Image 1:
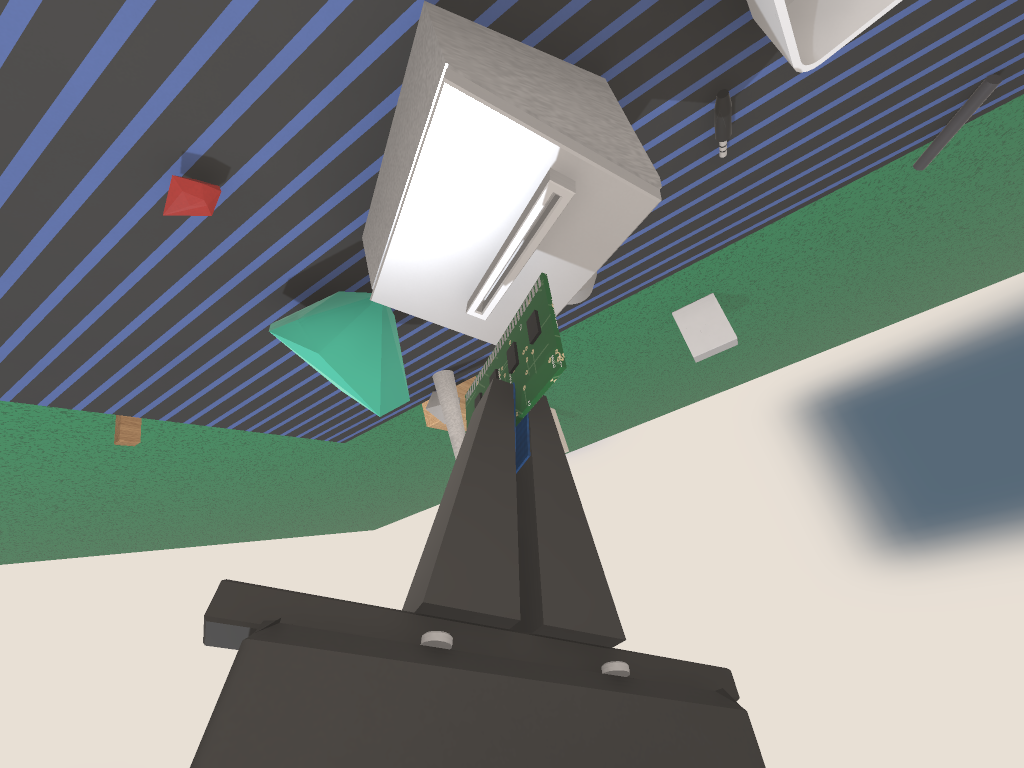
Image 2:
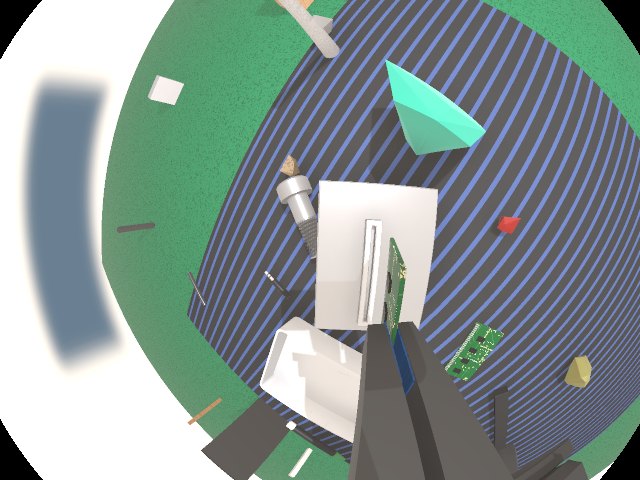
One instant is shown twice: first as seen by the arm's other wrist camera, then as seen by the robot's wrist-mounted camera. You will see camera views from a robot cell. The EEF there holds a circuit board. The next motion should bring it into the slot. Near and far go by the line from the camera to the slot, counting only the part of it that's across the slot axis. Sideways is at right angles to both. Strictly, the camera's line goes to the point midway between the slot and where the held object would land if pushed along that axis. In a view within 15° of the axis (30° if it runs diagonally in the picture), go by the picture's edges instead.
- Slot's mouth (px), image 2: [370, 277]
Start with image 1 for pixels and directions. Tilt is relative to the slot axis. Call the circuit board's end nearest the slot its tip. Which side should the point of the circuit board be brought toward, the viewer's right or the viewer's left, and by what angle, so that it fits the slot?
The viewer's right, 9°
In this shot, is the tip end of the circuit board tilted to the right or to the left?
It's tilted to the left.
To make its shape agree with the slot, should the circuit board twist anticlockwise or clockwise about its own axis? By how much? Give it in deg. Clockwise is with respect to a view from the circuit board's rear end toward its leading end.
Clockwise, 2 degrees
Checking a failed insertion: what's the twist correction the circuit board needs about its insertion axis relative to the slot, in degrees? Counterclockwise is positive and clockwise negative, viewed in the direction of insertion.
-2°
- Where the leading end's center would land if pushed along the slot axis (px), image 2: [372, 276]
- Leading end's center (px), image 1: [499, 343]
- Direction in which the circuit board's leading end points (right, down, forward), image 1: [-0.10, -0.81, 0.57]
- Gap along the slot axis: 38.7 mm
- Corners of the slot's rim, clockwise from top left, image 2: [372, 226], [376, 227], [366, 321], [363, 321]
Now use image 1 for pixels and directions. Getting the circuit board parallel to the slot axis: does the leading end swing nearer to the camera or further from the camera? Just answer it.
Nearer
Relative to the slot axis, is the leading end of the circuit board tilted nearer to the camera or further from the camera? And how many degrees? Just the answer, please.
Further, 3 degrees
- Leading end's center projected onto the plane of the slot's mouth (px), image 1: [508, 263]
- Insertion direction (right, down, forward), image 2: [0.05, -0.17, 0.98]
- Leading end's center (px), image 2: [385, 303]
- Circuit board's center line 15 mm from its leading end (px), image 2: [387, 321]
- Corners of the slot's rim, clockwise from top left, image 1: [553, 195], [559, 198], [481, 313], [476, 311]
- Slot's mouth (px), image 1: [512, 263]
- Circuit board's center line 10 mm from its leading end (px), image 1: [502, 367]
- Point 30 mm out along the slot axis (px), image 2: [378, 297]
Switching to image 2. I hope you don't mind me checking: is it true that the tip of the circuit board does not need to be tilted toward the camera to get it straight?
Yes
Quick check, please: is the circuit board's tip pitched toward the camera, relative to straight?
Yes
